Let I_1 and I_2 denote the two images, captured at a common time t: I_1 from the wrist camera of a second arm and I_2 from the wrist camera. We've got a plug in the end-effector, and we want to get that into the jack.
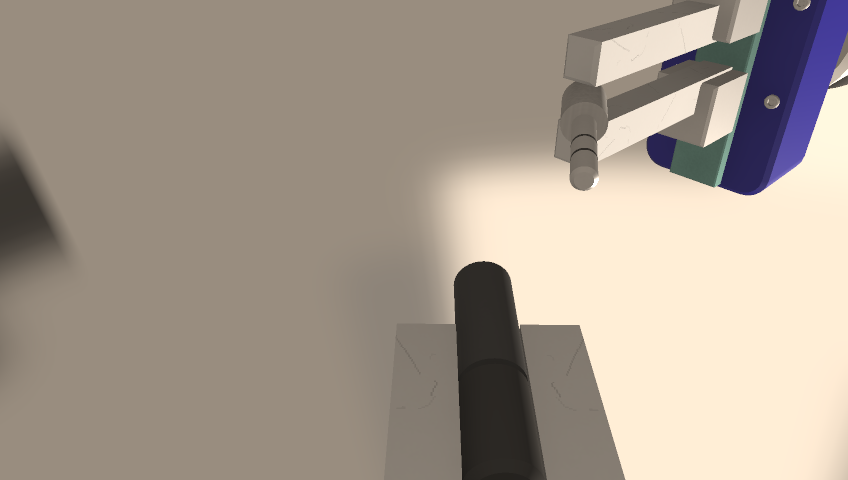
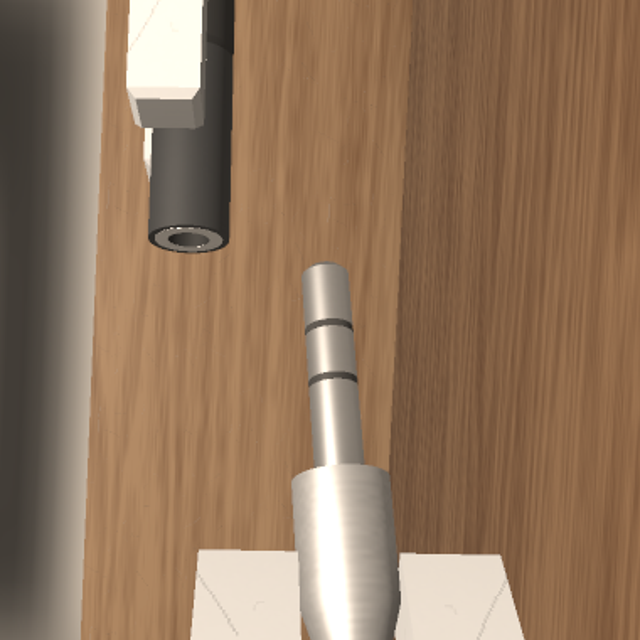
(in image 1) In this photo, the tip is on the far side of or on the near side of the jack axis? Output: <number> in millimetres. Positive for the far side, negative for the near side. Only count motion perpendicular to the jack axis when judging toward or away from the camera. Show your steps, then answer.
Image 1: tip at (583, 180), jack at (482, 284)
Image 2: tip at (324, 269), jack at (188, 239)
Let g be the gap along the axis, d the offset away from image 1's camera, and s the offset to the right in image 1
s ≈ 27.5 mm
In image 1 it looks 21.0 mm out along the axis: 0.59 g - 0.79 d + 0.13 s = 21.0
In image 2 it looks 3.3 mm out along the axis: 0.94 g - 0.07 d - 0.33 s = 3.3
Solving: g = 12.2 mm, d = -12.9 mm
Answer: -12.9
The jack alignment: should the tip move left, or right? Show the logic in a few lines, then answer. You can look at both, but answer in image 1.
Tip at (583, 180), jack at (482, 284)
Gap along the axis ≈ 12.2 mm
Pushed straight in, it lands at (595, 207)
Its miss has a component of 128.2 px right
Scale that way ≈ 4.67 px/mm
Offset = 128.2 / 4.67 = 27.5 mm
Answer: left
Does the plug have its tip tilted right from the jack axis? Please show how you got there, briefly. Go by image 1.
Tip at (583, 180)
50 mm back along its center line: (583, 94)
If it were straight, that would be at (550, 103)
The difference has a component of 34.7 px right
At about 3.56 px/mm, that's 34.7 / 3.56 = 9.7 mm
Its back end leans asin(9.7 / 50) = 11° that way, so its tip points left
Answer: no
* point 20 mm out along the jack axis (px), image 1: (477, 238)
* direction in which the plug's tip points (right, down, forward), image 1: [-0.20, 0.57, -0.80]
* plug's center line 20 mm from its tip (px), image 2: (334, 406)
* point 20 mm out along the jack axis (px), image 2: (184, 361)
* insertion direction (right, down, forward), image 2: [0.02, -0.98, 0.20]
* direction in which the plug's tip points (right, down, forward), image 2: [-0.04, -0.93, 0.38]
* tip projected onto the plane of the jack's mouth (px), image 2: (324, 184)
